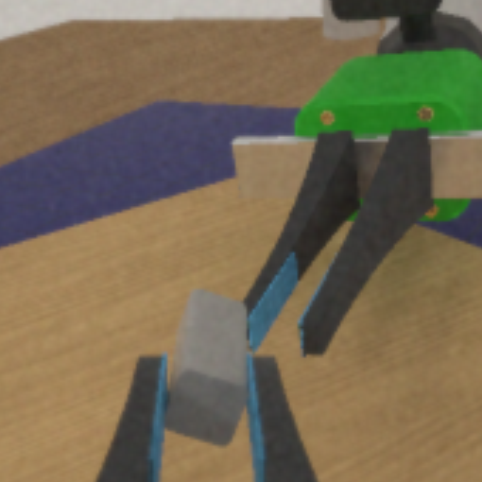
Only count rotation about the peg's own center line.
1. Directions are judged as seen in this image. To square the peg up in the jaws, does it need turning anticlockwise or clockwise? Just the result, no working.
Anticlockwise
